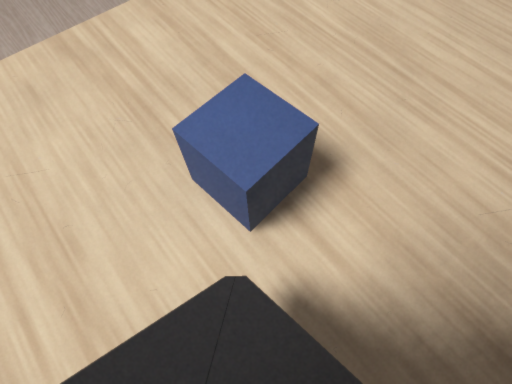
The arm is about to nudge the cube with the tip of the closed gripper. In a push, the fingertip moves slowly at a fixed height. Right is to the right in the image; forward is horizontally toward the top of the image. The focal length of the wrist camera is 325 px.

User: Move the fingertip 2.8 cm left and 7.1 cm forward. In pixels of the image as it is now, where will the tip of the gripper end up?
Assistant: (183, 143)

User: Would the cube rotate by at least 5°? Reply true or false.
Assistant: true

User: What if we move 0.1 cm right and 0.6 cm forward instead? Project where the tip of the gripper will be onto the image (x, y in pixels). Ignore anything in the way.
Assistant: (240, 278)

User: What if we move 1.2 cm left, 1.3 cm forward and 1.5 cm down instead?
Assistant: (212, 269)

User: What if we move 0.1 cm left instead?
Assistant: (232, 292)

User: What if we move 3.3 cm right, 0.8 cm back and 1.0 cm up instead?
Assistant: (327, 309)
